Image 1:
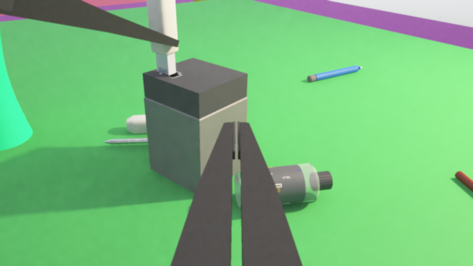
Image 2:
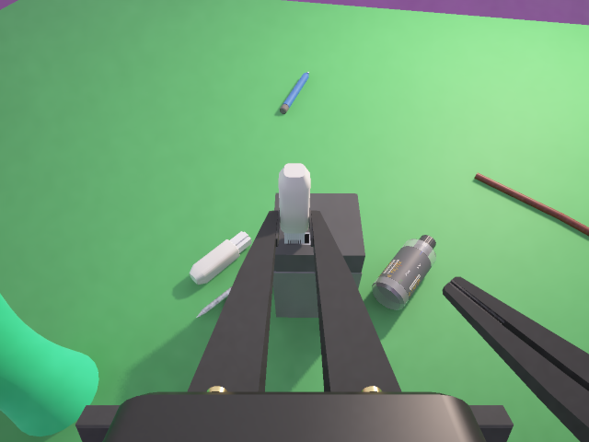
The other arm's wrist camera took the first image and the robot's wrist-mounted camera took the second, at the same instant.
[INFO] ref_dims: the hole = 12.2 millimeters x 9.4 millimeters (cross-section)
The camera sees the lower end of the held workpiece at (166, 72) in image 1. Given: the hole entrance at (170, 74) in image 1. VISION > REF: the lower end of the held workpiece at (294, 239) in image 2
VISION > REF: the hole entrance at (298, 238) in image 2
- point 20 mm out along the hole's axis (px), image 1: (169, 45)
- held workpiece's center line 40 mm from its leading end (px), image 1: (161, 12)
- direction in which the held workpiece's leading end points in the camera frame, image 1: [-0.01, 0.87, 0.50]
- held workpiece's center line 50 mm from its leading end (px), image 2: (294, 178)
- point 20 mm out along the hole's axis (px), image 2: (299, 216)
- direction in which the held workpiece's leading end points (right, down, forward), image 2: [0.00, 0.62, 0.78]
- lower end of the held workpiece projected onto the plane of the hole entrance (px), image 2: (294, 240)
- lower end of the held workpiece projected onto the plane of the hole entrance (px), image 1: (166, 73)

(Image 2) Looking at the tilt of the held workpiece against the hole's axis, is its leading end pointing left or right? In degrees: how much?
0 deg
